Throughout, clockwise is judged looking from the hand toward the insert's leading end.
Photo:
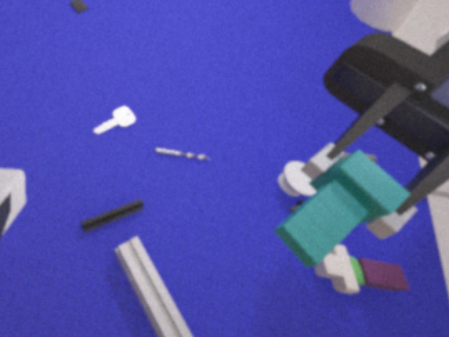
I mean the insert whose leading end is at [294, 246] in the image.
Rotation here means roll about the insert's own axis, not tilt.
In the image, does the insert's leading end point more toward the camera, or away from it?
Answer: Toward
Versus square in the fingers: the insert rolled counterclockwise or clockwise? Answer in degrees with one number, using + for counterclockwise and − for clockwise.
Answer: 7
